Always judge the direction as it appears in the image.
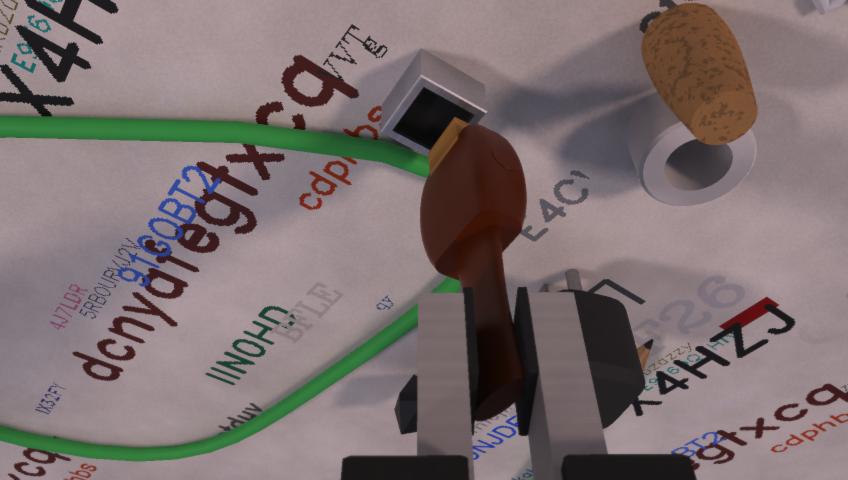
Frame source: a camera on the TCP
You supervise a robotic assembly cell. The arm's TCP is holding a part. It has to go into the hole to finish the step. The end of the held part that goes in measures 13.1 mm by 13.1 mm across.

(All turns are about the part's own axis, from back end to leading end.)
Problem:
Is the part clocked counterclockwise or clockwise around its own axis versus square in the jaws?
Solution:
Clockwise

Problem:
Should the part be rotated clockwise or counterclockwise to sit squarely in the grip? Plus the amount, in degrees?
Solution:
31° counterclockwise
